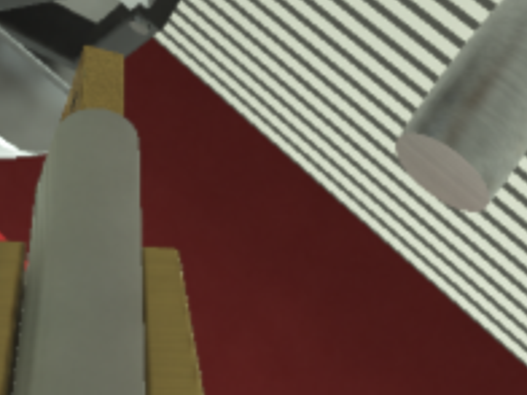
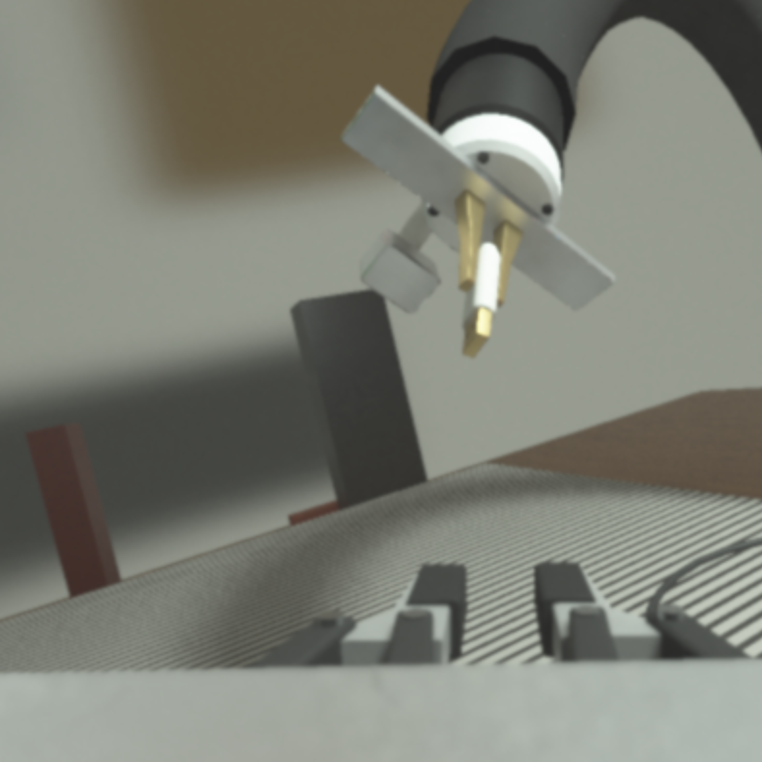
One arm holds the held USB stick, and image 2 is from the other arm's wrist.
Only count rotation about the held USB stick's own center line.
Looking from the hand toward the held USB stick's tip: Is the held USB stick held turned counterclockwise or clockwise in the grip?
clockwise
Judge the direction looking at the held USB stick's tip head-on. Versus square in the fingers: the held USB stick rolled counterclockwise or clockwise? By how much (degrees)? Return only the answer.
13 degrees counterclockwise
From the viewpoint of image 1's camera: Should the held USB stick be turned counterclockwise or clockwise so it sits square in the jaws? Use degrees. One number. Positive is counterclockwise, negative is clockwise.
+13
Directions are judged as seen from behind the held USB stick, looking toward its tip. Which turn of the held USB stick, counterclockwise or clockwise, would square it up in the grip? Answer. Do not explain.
counterclockwise
